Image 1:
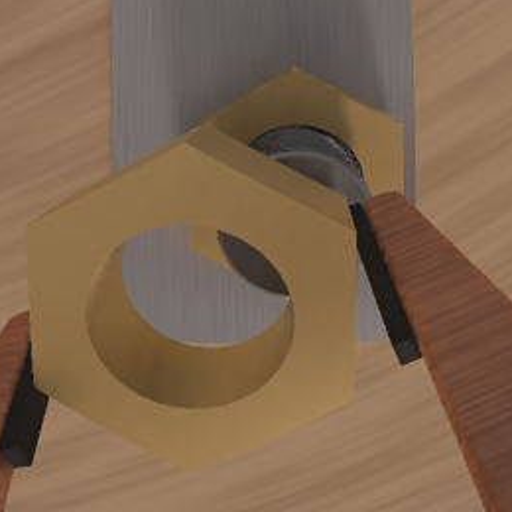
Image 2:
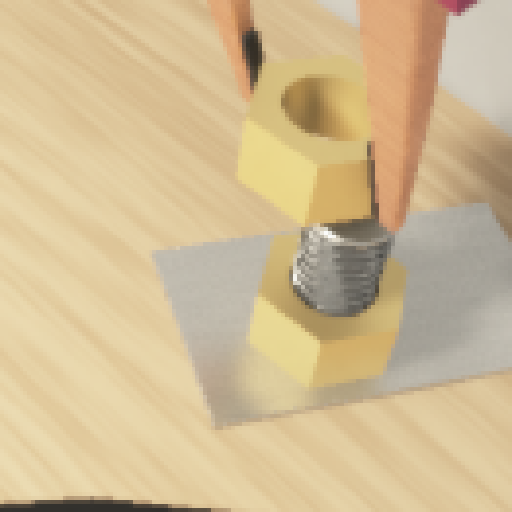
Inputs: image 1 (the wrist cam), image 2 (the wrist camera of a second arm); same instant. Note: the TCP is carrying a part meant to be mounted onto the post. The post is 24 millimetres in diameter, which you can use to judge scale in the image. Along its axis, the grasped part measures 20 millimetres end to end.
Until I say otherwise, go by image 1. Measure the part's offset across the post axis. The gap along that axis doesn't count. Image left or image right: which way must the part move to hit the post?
Image right

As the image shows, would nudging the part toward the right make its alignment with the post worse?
No

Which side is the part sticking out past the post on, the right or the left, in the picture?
left

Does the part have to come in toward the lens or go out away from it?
in
